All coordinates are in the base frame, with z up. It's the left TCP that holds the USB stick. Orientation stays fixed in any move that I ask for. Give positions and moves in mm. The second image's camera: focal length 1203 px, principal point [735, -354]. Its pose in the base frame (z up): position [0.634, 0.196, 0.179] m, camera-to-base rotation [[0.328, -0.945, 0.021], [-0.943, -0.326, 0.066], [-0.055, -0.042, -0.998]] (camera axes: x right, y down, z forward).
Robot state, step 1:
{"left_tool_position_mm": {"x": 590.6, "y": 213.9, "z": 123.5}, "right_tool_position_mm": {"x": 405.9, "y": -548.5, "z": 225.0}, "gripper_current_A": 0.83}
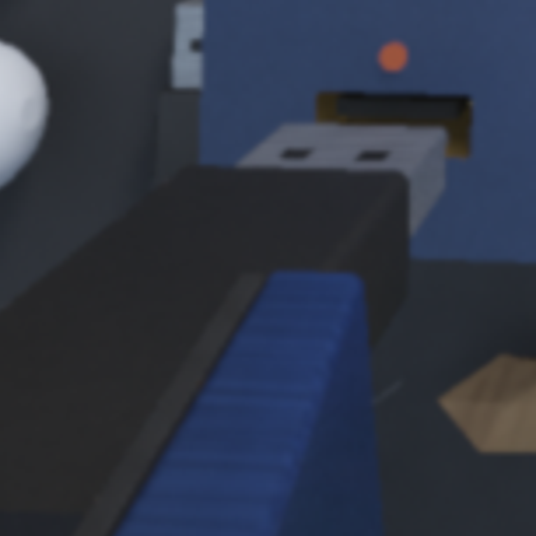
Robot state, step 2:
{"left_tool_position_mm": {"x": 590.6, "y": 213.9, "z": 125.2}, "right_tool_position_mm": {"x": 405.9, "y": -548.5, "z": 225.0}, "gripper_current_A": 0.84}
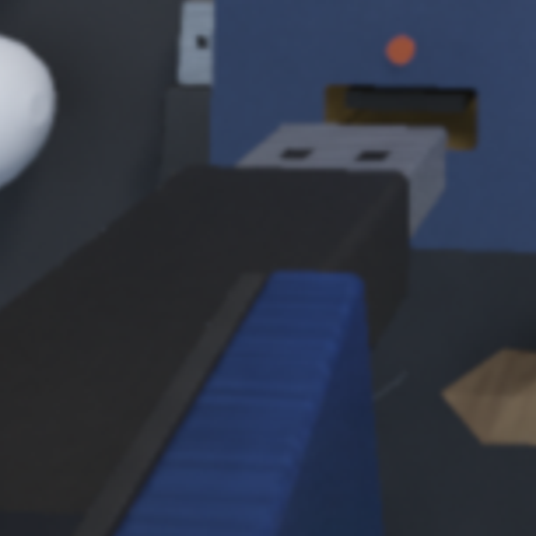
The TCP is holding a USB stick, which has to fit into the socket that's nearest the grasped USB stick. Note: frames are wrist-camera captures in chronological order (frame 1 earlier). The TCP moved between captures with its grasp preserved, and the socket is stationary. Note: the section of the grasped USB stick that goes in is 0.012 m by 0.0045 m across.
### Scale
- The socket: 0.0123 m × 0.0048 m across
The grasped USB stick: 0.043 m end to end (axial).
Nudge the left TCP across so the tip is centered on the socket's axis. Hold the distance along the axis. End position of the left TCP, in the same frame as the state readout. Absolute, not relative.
{"x": 590.7, "y": 213.9, "z": 125.2}

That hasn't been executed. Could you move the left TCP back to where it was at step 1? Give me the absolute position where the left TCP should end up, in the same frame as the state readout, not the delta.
{"x": 590.6, "y": 213.9, "z": 123.5}

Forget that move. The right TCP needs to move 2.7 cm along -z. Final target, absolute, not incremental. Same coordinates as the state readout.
{"x": 405.9, "y": -548.5, "z": 198.0}
